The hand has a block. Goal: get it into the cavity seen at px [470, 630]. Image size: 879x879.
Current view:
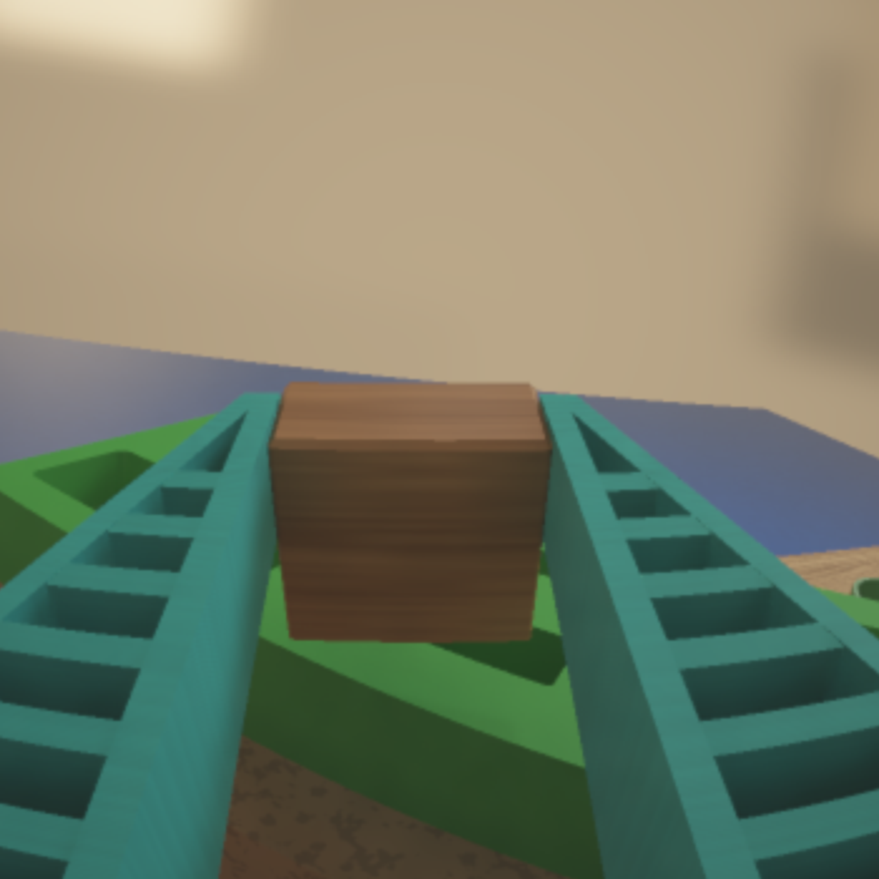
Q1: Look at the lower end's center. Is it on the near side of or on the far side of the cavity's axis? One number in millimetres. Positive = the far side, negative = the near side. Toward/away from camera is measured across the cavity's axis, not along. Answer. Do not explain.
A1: -15.3

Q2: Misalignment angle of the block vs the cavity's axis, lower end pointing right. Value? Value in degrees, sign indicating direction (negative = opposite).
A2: 7.1

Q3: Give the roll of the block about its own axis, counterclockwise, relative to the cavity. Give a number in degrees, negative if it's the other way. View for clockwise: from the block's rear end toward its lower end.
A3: 27.3

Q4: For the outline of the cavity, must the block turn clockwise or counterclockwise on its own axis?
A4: Clockwise

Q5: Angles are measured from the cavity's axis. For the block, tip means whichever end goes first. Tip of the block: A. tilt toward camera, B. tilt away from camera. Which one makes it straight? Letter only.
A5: A

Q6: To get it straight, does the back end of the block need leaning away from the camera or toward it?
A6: Away from the camera

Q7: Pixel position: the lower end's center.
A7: (409, 607)

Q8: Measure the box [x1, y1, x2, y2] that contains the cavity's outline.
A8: [356, 580, 580, 687]

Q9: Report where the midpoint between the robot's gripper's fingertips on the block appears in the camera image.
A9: (409, 441)

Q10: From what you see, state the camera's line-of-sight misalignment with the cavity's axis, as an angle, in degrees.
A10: 60.5

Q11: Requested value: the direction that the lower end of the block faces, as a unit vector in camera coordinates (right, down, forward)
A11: [-0.02, 0.93, 0.36]

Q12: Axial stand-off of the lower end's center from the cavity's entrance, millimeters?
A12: 10.2 mm

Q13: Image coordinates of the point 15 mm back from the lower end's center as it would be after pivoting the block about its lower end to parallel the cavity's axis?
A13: (429, 503)

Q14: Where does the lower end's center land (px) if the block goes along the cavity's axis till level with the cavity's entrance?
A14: (397, 671)
